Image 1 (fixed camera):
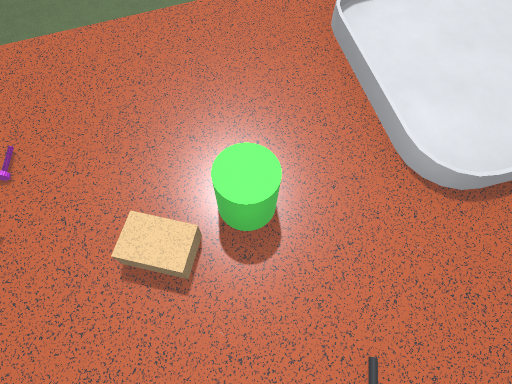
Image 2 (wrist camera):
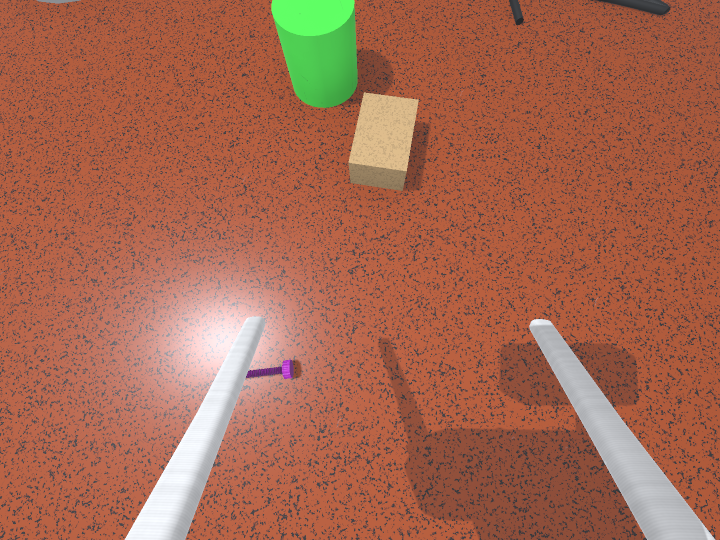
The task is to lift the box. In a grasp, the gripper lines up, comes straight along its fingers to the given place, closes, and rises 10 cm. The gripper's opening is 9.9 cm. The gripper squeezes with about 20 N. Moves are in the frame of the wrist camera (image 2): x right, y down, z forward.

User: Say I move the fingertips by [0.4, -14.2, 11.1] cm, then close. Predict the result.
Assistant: The fingers miss it, and close on air.

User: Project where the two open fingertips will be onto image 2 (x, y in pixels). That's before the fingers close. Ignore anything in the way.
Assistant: [316, 102] and [452, 100]

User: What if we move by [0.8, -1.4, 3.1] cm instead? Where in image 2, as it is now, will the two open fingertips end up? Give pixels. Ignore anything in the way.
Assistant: [300, 280] and [510, 282]

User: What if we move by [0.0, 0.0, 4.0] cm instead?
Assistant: [288, 308] and [486, 310]

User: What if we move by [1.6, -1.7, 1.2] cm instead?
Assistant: [311, 277] and [552, 278]

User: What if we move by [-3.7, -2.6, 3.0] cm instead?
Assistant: [205, 257] and [415, 257]

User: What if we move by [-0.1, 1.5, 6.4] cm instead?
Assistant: [296, 329] and [468, 331]

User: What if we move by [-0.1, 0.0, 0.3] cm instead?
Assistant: [265, 320] and [524, 322]

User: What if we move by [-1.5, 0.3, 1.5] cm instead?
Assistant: [241, 323] and [474, 325]
